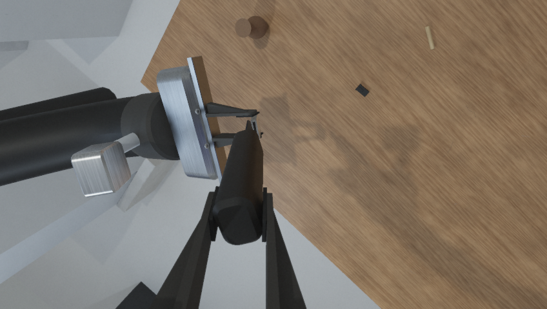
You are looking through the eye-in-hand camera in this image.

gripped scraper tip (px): (251, 126)
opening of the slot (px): (255, 130)
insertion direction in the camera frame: [-0.02, -0.36, 0.93]
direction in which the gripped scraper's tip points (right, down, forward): [-0.03, -0.41, 0.91]
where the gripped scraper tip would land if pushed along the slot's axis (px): (253, 116)
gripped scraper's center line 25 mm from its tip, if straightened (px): (249, 136)

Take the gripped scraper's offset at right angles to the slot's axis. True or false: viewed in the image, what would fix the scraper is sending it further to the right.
True

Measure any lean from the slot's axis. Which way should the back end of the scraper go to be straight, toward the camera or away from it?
Toward the camera, by 3°.

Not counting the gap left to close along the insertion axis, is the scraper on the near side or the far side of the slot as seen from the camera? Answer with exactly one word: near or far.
near

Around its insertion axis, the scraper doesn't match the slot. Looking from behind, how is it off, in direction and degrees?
Counter-clockwise by 6°

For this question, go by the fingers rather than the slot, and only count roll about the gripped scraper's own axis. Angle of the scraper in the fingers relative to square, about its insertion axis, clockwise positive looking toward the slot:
-18°

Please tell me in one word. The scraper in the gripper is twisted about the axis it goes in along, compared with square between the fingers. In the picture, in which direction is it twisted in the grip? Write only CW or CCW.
CCW
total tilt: 3°
